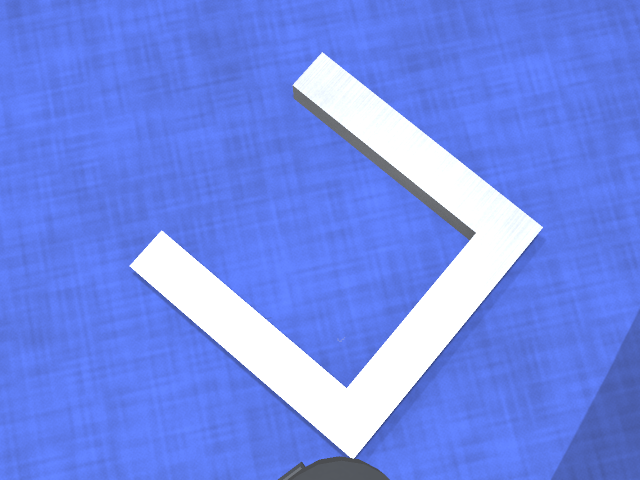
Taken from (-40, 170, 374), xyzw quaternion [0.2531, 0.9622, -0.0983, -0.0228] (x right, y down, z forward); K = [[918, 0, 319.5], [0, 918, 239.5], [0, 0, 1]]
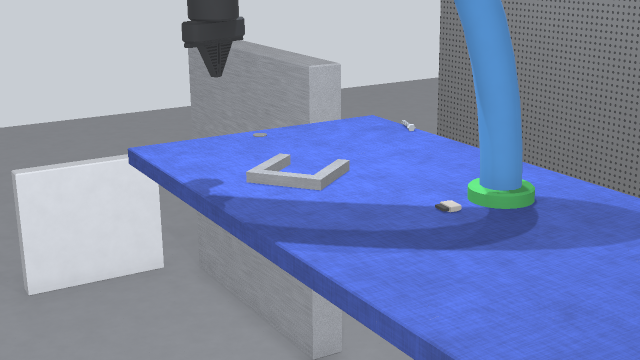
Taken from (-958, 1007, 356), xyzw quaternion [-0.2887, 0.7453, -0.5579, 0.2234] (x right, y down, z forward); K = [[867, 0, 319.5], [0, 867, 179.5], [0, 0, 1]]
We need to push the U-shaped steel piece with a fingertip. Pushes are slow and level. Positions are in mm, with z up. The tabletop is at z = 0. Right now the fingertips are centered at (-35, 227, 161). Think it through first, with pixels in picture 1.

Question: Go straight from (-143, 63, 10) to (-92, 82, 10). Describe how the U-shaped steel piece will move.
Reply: Center of mass: (360, 269)
Path: (413, 78) to (329, 174)
Looking along the push, its line passes 35 mm right of the center of mass.
Pushing on the right turns it counterclockwise.
Answer: It slides, and turns counterclockwise by about 15° (seen from above).
